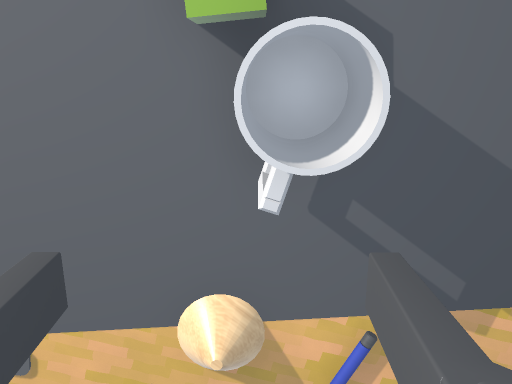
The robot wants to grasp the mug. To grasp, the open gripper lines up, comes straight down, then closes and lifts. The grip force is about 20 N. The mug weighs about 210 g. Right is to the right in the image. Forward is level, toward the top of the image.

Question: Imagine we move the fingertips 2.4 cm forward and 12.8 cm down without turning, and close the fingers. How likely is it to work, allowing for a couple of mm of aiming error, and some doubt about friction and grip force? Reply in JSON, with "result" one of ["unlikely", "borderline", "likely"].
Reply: {"result": "borderline"}

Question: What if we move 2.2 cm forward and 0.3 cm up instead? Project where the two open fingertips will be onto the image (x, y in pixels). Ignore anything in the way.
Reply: (47, 194) and (377, 194)

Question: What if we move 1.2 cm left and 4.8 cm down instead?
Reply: (89, 213) and (299, 213)

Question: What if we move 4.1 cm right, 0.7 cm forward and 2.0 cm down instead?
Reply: (243, 222) and (503, 222)

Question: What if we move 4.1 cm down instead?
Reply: (118, 220) and (337, 220)

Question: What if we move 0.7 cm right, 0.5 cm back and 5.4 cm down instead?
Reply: (150, 220) and (351, 221)

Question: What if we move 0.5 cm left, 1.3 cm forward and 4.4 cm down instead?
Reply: (100, 177) and (321, 177)

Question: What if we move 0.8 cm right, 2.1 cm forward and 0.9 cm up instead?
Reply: (70, 209) and (423, 209)
